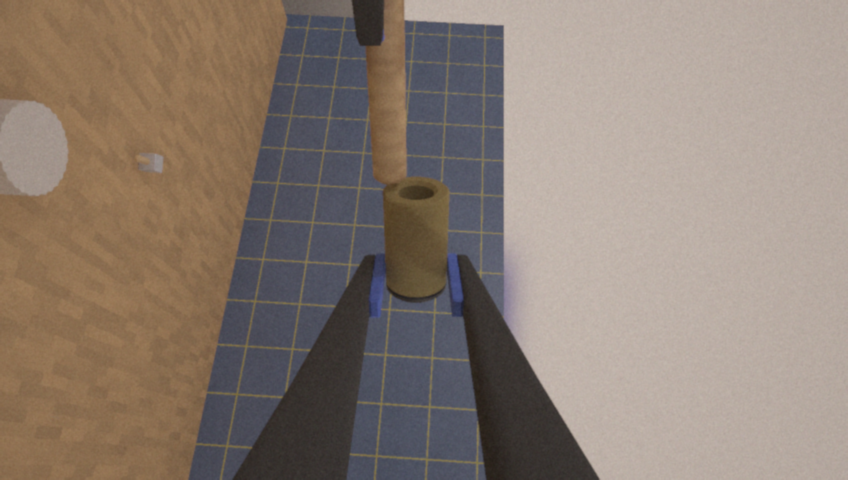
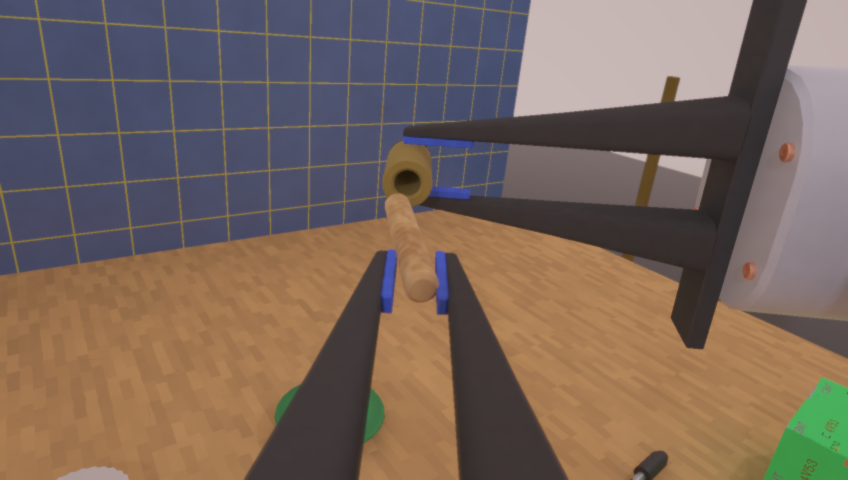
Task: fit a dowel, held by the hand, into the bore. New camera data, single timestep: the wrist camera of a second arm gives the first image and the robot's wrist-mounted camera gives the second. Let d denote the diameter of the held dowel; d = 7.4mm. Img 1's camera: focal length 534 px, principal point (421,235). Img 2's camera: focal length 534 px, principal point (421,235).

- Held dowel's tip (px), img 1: (390,178)
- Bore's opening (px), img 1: (416,190)
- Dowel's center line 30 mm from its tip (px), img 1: (385,44)
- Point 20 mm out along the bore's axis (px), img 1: (416,100)
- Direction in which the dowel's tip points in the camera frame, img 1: [-0.01, 0.77, 0.64]
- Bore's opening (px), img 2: (407,184)
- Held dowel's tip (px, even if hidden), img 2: (397,204)
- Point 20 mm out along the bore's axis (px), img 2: (405,208)
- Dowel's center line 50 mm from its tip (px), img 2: (421,287)
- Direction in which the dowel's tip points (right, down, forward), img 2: [-0.15, -0.40, 0.90]
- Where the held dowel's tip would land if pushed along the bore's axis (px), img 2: (397,202)
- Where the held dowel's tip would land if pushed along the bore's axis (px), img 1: (390,184)

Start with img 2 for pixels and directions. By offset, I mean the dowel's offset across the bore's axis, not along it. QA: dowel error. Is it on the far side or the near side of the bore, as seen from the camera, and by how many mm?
Far side, 6.1 mm

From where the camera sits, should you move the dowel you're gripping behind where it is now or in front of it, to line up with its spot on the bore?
In front

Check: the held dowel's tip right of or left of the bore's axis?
Left

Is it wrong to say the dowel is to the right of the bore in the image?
Yes

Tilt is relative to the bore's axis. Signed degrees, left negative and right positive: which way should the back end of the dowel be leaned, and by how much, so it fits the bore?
-9°
